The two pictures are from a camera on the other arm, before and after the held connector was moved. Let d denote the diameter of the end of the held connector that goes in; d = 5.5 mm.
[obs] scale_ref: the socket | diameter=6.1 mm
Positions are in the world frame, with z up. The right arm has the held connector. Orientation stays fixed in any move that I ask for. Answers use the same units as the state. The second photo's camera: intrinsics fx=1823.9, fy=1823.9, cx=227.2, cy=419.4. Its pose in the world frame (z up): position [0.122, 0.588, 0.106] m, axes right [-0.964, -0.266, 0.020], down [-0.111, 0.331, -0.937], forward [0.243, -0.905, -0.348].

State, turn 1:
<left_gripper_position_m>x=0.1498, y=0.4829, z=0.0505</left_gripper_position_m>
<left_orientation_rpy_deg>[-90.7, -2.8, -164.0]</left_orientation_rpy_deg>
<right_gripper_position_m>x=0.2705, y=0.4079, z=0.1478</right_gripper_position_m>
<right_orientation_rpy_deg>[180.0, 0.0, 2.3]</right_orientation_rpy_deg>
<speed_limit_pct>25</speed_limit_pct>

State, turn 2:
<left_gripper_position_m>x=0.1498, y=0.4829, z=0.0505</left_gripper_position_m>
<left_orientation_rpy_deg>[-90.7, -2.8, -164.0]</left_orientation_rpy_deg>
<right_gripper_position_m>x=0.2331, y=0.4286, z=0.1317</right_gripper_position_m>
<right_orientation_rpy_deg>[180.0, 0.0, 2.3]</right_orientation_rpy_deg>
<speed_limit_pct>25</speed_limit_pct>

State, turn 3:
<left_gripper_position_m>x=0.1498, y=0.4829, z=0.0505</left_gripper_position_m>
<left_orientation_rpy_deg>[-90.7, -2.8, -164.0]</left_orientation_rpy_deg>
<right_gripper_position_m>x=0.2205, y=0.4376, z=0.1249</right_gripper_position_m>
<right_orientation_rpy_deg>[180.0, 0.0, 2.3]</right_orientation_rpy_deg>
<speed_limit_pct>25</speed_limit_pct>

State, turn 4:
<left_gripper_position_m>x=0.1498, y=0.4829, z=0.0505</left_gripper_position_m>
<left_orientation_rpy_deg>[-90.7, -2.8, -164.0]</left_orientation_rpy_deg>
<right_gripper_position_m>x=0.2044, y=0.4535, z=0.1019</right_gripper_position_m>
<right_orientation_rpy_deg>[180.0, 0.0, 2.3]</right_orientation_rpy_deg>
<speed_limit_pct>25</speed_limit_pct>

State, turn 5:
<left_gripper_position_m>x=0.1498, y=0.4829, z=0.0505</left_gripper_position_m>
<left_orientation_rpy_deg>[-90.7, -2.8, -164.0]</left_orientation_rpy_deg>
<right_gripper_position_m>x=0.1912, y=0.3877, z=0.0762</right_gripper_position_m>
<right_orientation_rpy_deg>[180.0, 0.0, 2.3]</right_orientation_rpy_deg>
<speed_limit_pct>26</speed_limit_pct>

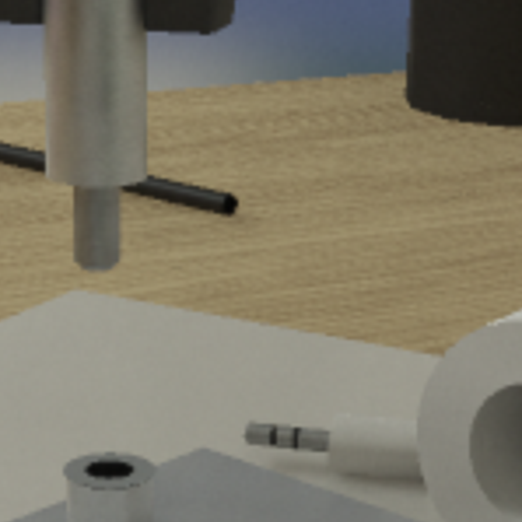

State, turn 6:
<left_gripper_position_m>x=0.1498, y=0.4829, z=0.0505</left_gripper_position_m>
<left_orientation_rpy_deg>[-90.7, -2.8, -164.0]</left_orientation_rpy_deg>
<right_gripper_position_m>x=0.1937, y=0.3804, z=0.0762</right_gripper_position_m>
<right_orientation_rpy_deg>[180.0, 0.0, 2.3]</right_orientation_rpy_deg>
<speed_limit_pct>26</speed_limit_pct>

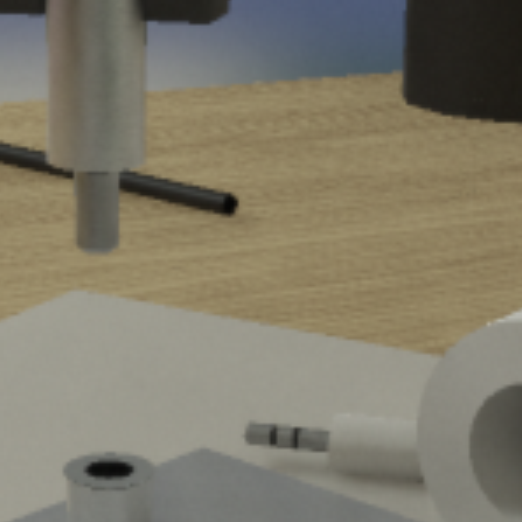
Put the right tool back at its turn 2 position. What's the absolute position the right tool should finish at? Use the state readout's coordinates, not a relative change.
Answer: x=0.2331, y=0.4286, z=0.1317

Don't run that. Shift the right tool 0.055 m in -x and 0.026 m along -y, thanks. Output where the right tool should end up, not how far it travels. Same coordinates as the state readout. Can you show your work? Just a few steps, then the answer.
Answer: Now at x=0.1937, y=0.3804, z=0.0762
Move by x=-0.0550, y=-0.0260, z=0.0000
x: 0.1937 - 0.0550 = 0.1387
y: 0.3804 - 0.0260 = 0.3544
z: 0.0762 + 0.0000 = 0.0762
Answer: x=0.1387, y=0.3544, z=0.0762
